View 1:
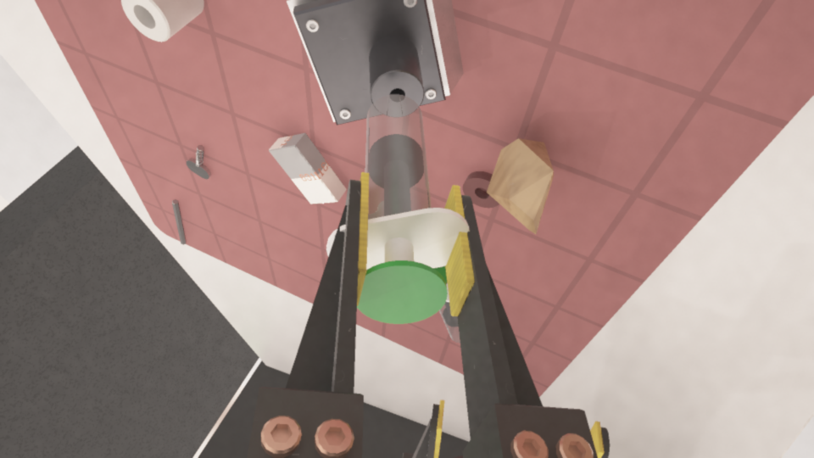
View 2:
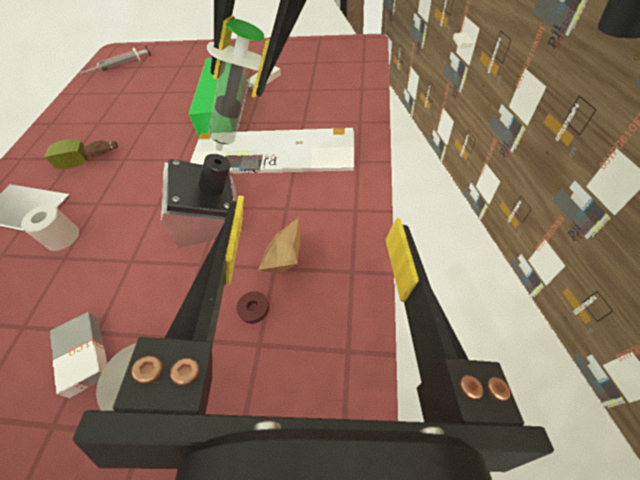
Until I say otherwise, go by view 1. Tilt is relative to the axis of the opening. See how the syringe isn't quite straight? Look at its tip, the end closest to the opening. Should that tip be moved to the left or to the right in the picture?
Left
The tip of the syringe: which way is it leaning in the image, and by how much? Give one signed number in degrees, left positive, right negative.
-2°
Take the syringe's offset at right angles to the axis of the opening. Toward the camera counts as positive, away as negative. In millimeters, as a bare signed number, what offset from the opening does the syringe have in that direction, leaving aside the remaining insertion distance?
3
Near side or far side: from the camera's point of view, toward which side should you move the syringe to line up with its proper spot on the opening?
Far side
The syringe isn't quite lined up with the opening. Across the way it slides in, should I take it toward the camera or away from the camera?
away
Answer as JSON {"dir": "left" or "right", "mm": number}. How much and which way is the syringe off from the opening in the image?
{"dir": "left", "mm": 1}
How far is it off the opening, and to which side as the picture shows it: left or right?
1 mm to the left
